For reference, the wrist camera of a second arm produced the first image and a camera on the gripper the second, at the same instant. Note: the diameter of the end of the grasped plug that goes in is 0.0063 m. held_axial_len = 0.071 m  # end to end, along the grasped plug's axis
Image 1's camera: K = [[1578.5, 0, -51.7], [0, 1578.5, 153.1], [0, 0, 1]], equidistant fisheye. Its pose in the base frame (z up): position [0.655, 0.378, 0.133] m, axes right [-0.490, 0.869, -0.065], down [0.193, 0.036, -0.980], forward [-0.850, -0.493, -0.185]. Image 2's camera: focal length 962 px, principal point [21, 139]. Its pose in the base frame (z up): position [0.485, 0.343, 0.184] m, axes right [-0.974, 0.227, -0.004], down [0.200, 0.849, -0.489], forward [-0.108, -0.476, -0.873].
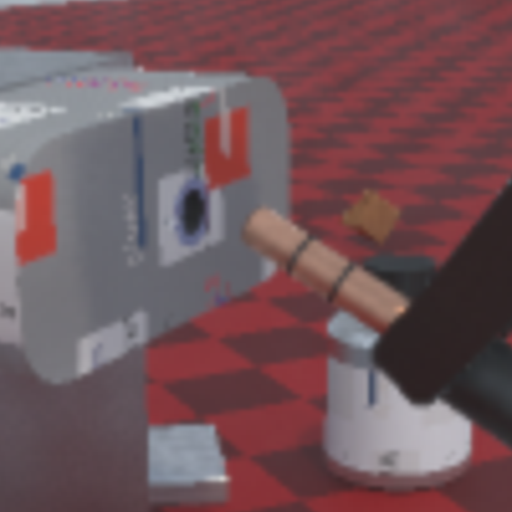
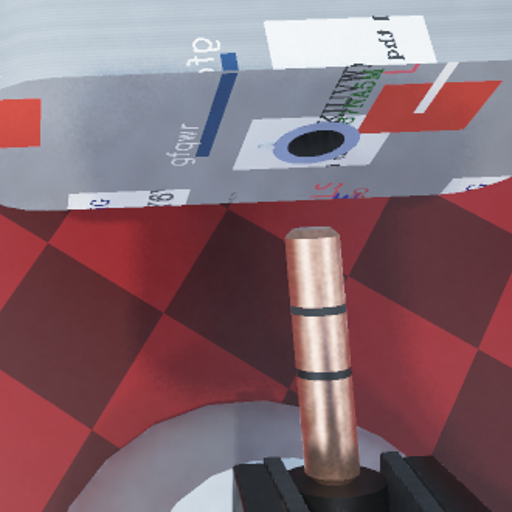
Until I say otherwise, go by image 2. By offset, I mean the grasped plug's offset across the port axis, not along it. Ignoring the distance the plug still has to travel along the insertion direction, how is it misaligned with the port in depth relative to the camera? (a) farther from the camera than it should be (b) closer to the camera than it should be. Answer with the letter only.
b
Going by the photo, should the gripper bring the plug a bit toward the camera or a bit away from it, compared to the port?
A bit away from the camera, 1.2 mm.
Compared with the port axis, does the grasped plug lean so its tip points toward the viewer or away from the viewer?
toward
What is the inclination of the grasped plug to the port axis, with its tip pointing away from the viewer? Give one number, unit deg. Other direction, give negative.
-27.2
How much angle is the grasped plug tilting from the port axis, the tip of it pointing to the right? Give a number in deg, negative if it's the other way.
6.8
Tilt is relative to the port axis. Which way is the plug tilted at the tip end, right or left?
Right
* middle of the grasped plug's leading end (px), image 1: [249, 221]
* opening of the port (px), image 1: [192, 211]
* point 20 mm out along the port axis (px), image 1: [308, 224]
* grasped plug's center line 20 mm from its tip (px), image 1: [360, 295]
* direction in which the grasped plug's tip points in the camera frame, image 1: [-0.73, -0.51, 0.45]
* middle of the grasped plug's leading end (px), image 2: [311, 228]
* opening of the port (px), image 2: [315, 143]
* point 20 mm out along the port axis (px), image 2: [349, 294]
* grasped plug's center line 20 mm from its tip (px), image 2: [325, 395]
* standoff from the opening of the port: 11.7 mm
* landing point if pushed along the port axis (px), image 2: [293, 143]
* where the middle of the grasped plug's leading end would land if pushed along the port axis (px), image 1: [182, 214]
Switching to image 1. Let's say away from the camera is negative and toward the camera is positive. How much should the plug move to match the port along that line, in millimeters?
-2.9 mm
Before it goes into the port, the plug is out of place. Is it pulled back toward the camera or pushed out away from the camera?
Pulled back
